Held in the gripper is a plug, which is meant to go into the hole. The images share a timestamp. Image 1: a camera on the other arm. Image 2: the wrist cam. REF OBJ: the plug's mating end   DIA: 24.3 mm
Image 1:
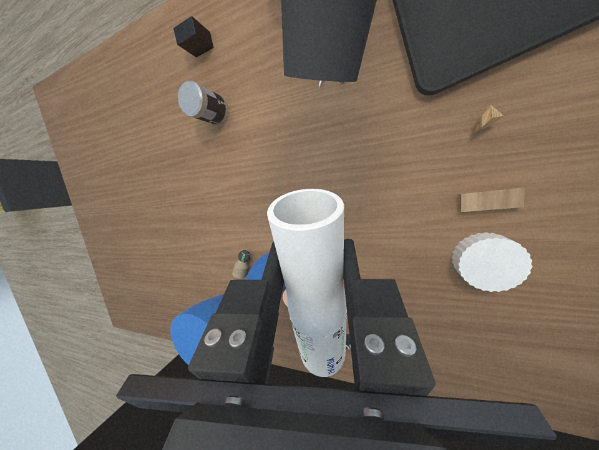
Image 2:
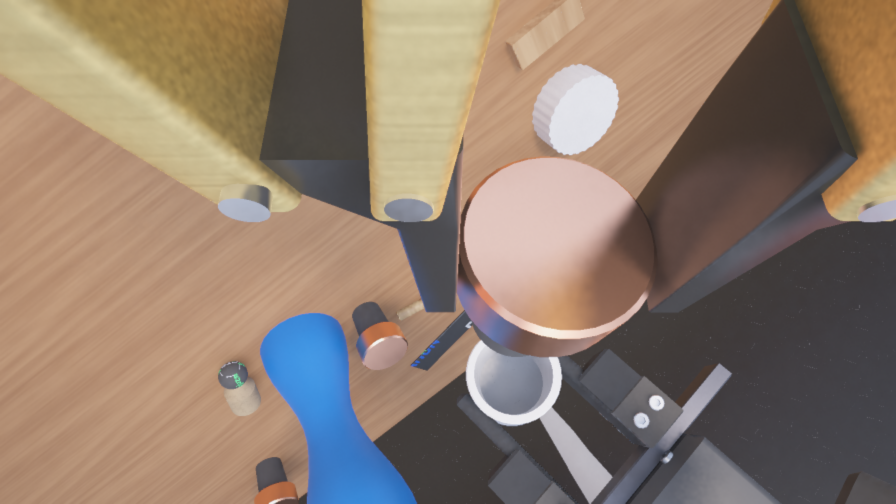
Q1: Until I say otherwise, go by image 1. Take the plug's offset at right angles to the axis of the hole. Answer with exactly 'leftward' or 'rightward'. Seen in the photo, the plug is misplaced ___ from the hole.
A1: rightward
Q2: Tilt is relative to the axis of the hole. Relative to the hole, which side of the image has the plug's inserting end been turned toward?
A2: Left
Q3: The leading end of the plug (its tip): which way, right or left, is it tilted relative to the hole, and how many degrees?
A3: Left, 10°
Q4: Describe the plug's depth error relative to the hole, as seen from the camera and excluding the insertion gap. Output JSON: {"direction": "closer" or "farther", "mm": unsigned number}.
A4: {"direction": "farther", "mm": 7.7}
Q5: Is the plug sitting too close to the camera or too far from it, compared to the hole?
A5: Too far
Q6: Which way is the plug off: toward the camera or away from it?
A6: Away from the camera, 7.7 mm.
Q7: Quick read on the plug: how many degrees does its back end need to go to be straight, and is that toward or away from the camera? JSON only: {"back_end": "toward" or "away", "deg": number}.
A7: {"back_end": "away", "deg": 3}
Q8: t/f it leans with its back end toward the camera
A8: true
